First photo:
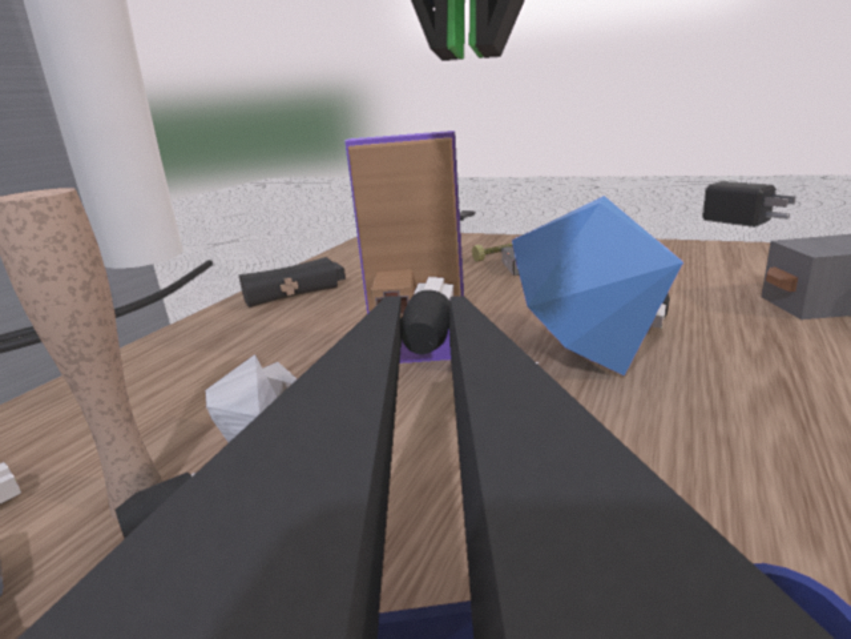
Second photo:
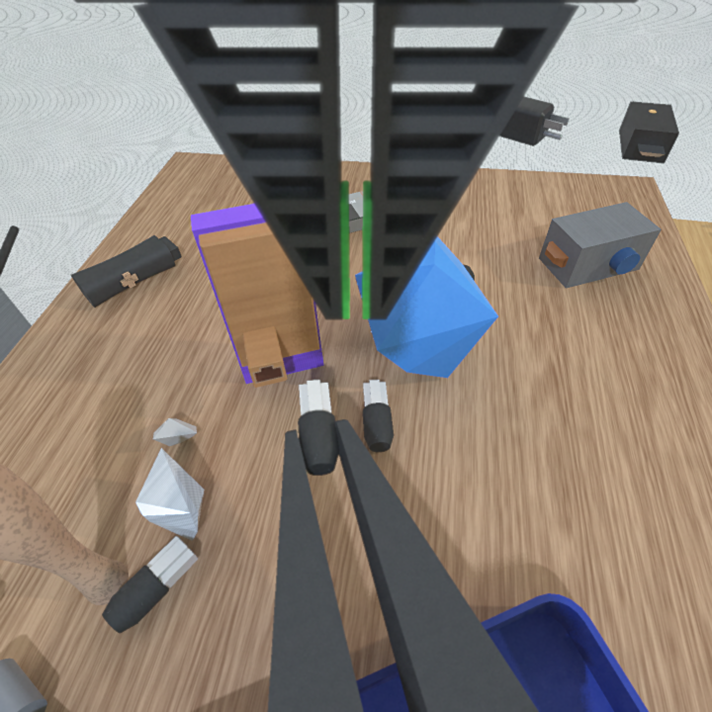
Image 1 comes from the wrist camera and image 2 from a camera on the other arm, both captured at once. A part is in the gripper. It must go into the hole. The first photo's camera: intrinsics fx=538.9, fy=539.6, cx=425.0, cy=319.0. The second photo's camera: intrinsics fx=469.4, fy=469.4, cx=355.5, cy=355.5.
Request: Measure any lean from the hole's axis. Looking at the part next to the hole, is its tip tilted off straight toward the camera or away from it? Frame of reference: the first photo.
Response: Its tip is tilted off toward the camera.
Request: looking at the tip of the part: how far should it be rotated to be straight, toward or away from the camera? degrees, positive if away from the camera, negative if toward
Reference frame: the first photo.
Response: +2°
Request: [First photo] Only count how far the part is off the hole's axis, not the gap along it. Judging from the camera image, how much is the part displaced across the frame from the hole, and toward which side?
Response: 15.4 mm toward the right
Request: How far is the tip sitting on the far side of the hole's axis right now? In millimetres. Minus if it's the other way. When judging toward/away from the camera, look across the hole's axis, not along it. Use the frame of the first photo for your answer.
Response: -14.4
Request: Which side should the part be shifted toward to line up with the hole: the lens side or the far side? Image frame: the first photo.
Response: the far side
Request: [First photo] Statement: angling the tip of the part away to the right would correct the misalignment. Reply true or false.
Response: false
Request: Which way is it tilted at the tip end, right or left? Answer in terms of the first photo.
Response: right
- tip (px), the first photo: [435, 292]
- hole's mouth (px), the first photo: [392, 306]
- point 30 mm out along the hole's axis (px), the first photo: [387, 337]
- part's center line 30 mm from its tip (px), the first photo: [423, 329]
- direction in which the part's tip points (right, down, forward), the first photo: [0.14, -0.40, 0.91]
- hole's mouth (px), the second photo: [268, 374]
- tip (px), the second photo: [313, 388]
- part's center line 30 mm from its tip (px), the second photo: [319, 453]
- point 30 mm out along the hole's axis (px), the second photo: [279, 429]
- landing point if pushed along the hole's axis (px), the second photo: [302, 348]
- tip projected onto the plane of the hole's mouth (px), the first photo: [434, 273]
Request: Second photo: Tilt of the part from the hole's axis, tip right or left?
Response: right
